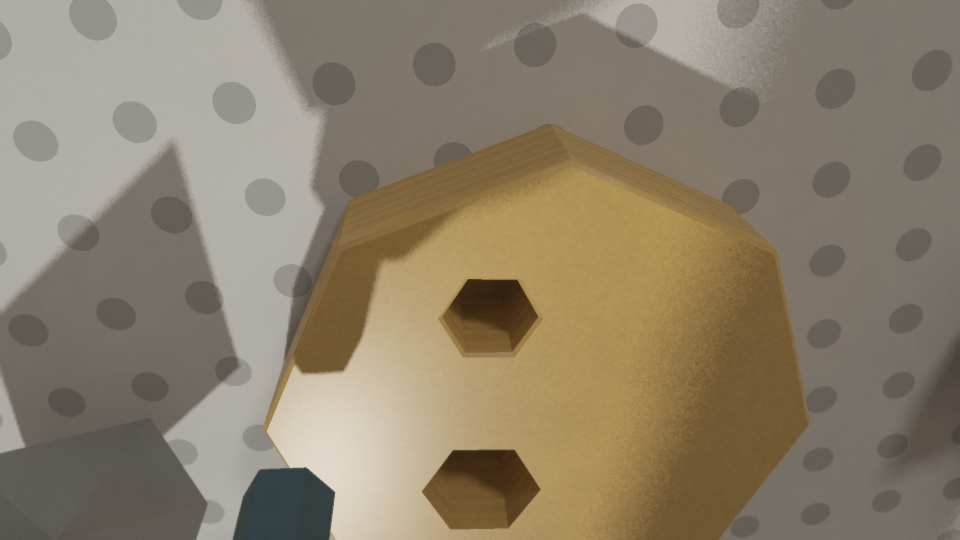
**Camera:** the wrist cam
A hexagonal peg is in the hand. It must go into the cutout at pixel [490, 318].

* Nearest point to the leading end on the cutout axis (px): [501, 381]
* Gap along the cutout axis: 16 mm
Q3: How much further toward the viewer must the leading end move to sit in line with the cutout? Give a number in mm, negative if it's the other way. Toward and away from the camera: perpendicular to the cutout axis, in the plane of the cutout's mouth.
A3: 19
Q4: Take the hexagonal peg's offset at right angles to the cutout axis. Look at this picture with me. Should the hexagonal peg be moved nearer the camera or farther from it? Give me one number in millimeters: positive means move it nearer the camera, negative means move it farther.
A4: +19 mm
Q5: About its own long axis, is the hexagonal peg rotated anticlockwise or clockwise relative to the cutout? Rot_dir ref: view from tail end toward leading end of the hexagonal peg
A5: Anticlockwise
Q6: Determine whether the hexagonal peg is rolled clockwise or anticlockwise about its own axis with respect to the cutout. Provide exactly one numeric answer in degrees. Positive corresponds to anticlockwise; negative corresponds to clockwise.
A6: 3
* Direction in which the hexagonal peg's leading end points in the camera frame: [-0.05, -0.59, 0.81]
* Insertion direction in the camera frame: [-0.07, -0.44, 0.90]
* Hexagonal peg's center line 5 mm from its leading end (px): [283, 523]
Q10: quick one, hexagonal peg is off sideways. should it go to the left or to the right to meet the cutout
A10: to the right
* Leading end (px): [289, 491]
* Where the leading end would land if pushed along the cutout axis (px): [307, 417]
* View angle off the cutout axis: 30°
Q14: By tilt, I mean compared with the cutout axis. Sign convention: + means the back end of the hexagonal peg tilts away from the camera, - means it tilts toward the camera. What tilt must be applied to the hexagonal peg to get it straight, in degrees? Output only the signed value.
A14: -10
